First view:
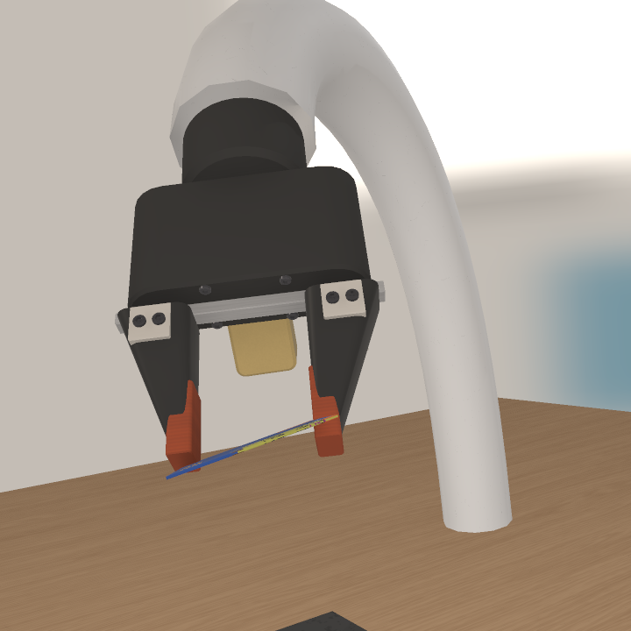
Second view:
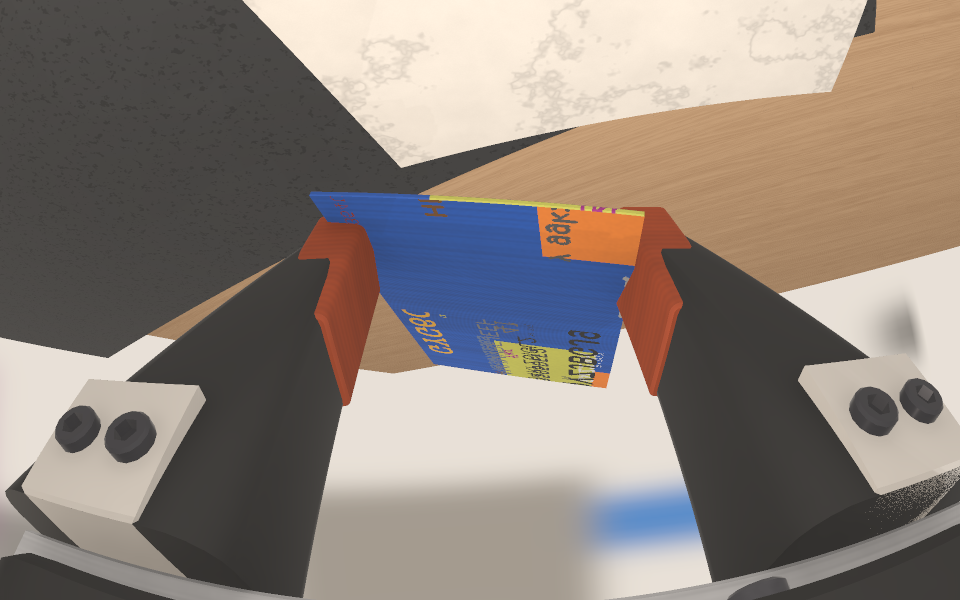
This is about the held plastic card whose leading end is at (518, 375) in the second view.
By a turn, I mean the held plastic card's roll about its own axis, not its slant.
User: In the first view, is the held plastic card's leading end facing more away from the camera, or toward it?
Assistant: toward

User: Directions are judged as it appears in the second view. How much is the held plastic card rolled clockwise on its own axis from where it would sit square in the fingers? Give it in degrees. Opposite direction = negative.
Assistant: 13

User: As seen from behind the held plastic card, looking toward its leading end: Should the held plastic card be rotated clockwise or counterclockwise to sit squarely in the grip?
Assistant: counterclockwise

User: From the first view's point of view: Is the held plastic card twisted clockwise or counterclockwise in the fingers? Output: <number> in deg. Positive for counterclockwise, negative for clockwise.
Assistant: 13
